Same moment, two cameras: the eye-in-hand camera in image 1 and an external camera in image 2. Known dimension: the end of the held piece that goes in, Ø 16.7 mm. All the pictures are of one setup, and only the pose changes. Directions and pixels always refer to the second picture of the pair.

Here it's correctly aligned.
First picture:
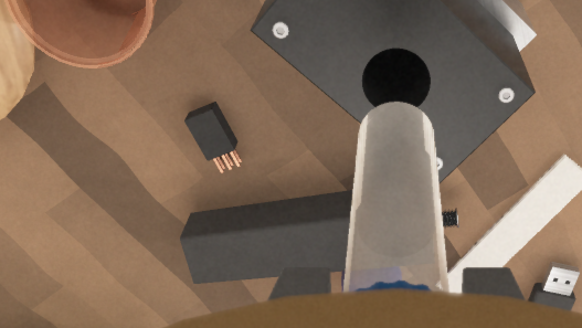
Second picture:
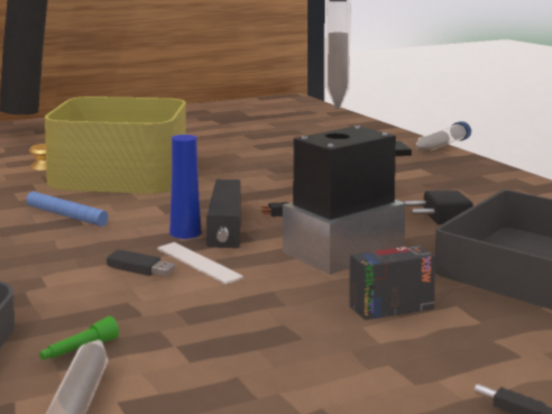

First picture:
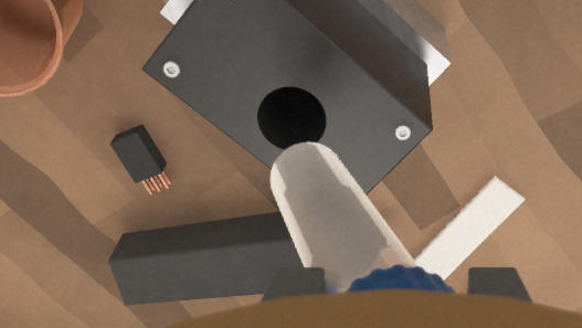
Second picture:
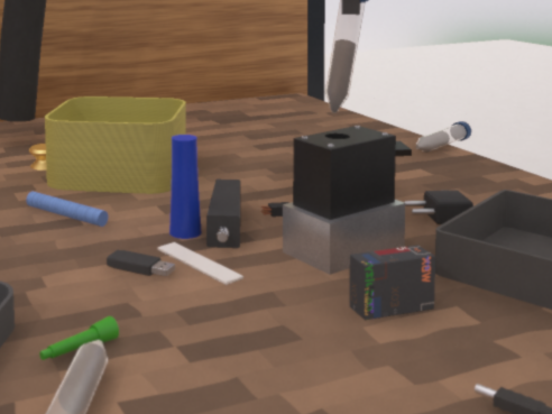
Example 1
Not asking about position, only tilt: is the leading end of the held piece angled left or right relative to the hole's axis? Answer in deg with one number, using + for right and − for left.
-8

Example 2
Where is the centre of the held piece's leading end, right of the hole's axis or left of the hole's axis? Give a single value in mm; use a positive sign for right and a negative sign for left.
-2.6
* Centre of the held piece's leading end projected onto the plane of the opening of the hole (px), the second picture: (333, 137)

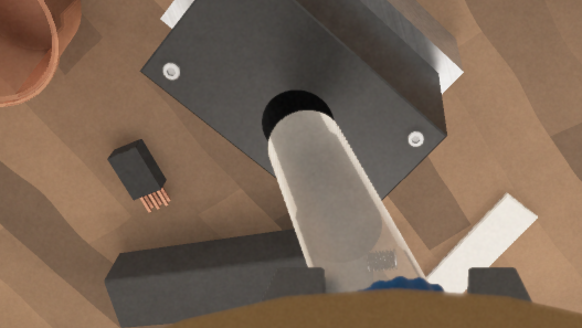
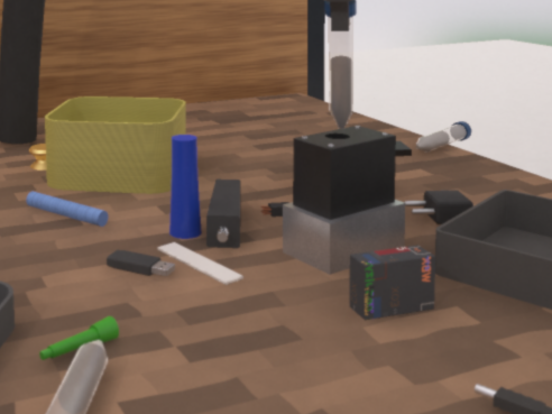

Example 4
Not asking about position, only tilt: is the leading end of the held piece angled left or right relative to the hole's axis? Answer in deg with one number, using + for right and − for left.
1

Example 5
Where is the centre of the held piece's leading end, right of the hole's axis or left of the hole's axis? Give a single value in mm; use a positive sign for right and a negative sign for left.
2.9
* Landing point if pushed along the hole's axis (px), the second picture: (341, 136)

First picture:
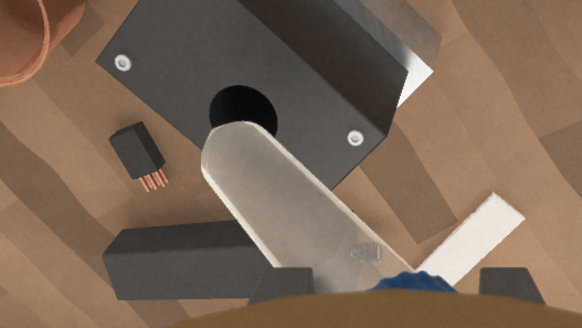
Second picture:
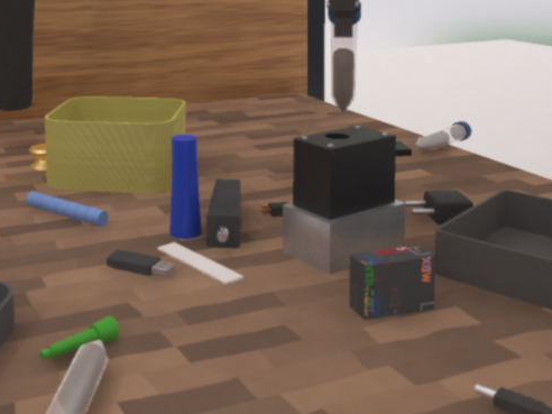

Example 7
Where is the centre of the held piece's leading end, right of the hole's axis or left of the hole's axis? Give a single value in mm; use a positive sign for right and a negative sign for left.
3.6
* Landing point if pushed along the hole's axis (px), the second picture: (342, 136)

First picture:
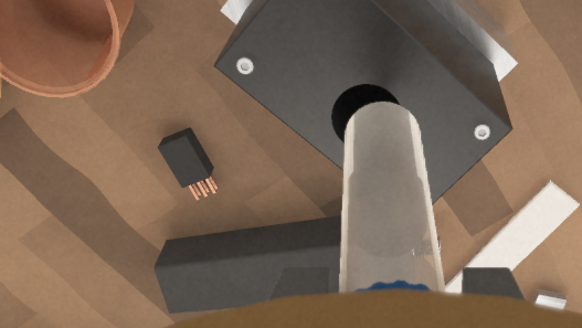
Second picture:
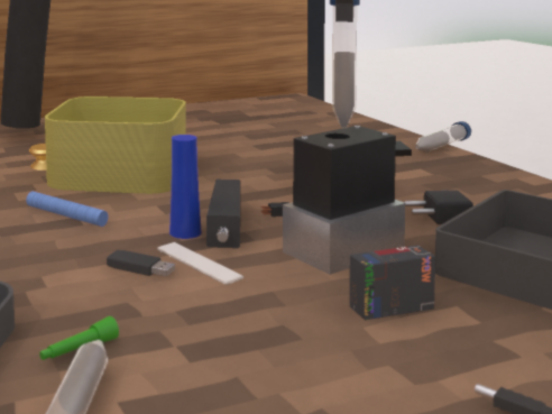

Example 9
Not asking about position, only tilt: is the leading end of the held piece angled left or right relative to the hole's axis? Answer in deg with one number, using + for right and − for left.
0

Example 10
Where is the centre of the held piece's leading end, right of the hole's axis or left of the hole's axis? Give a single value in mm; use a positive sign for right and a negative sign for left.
4.4
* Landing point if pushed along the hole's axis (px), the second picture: (343, 137)
